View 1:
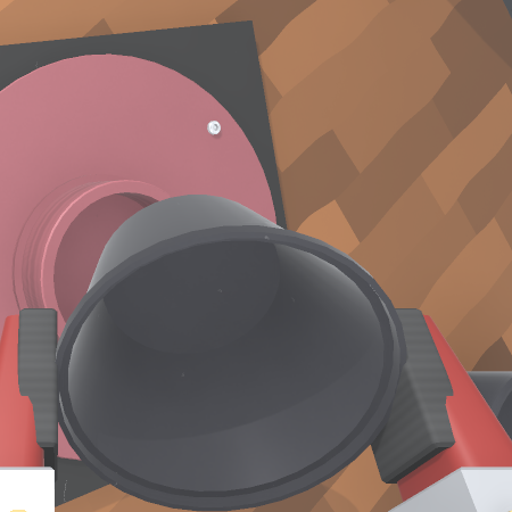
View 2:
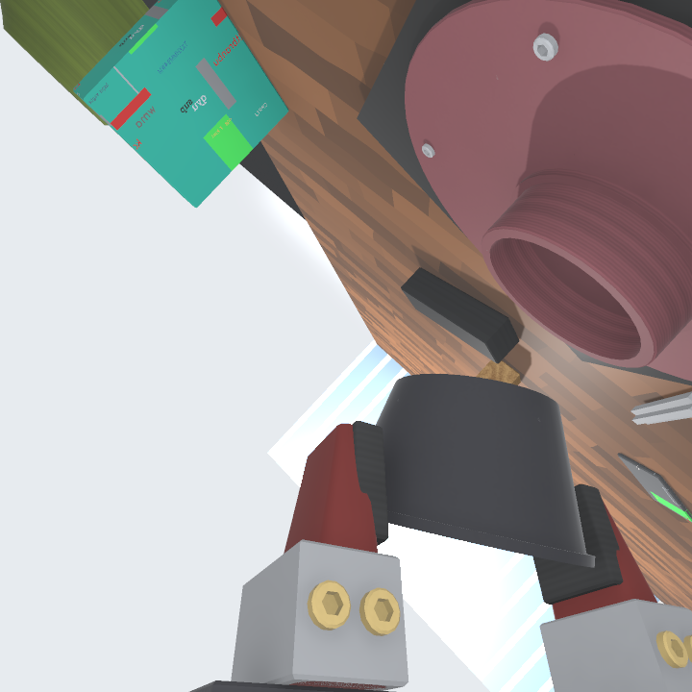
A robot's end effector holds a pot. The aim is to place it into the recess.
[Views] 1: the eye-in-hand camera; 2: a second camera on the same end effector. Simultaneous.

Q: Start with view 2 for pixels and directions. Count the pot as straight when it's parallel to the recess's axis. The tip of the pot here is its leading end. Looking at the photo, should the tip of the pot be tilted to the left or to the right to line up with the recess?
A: To the right.

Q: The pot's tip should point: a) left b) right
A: b

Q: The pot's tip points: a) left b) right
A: a

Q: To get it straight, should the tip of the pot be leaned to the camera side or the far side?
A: Lean it 9° to the camera side.

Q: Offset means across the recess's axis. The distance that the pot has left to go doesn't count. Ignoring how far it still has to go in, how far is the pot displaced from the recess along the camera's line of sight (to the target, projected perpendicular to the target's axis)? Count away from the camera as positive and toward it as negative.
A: +4 mm

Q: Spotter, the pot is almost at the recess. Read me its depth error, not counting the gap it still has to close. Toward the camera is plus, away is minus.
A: -4 mm

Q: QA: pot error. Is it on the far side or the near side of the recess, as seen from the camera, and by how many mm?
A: Far side, 4 mm
